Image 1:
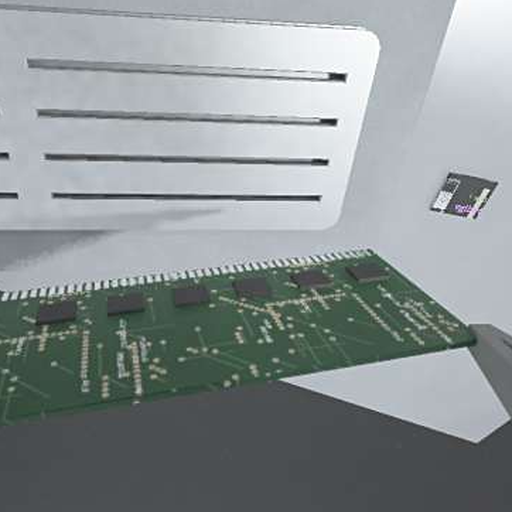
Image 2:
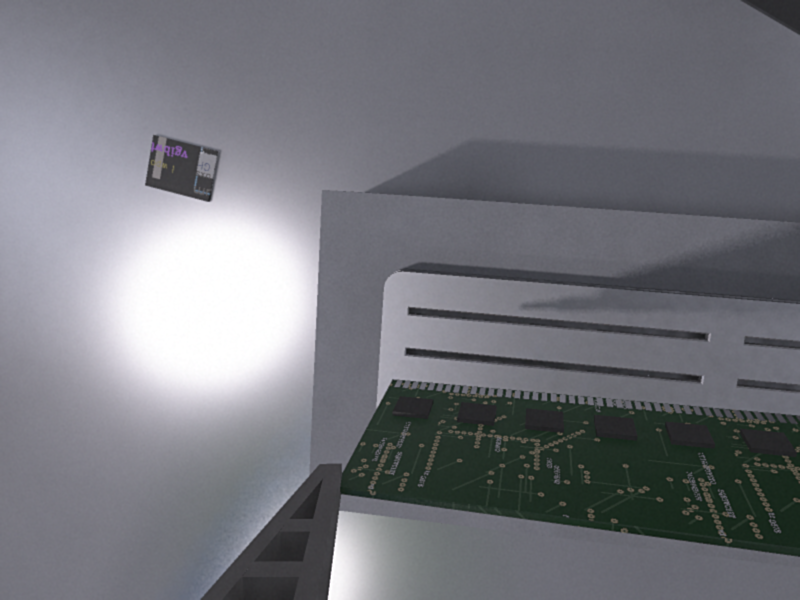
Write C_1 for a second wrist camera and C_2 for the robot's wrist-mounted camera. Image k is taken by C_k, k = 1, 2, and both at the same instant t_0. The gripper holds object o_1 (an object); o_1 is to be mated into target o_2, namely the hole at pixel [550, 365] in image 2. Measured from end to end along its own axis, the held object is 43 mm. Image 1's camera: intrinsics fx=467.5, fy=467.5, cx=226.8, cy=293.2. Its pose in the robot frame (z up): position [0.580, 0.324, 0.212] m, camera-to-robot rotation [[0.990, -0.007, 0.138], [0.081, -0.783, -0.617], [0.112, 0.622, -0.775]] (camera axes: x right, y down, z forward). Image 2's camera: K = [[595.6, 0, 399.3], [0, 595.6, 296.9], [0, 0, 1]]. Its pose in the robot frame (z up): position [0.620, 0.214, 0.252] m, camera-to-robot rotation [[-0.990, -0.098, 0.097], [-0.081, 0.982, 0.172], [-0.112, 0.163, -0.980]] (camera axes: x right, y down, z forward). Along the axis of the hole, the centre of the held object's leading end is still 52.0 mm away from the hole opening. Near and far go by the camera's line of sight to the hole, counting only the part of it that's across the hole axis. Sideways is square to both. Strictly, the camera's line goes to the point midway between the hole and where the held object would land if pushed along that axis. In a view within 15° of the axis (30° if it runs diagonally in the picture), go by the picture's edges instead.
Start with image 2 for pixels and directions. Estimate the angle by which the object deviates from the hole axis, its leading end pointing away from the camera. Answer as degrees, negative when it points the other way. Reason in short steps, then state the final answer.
If it were straight, the object would be seen about 22° from end-on
It's seen about 28° from end-on
Its tail end leans 28 - 22 = 6° further from the camera, so its leading end points nearer to the camera
So: -6

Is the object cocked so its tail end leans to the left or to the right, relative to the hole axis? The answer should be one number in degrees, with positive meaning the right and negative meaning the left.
-11

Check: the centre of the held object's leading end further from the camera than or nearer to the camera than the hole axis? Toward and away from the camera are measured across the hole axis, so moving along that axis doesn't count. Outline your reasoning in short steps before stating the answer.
Image 2: leading end at [587, 399], hole at [550, 365]
Image 1: leading end at [199, 271], hole at [191, 160]
Let g be the gap along the axis, d the offset away from image 2's camera, and s the offset to the right in image 2
s ≈ 4.3 mm
In image 2 it looks 10.3 mm out along the axis: 0.3 g + 0.95 d - 0.04 s = 10.3
In image 1 it looks 26.4 mm out along the axis: 0.39 g - 0.84 d + 0.39 s = 26.4
Solving: g = 51.9 mm, d = -5.4 mm
So: Nearer

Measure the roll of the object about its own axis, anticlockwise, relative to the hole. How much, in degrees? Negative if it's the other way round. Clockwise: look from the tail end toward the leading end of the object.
3
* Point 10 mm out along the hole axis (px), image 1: [193, 173]
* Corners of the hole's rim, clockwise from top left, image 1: [49, 154], [323, 159], [322, 165], [50, 160]
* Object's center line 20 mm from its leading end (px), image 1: [216, 313]
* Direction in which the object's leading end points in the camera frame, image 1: [-0.23, -0.47, 0.85]
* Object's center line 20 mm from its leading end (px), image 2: [594, 448]
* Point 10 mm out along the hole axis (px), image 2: [554, 374]
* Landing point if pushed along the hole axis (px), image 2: [555, 344]
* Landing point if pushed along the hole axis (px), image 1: [189, 180]
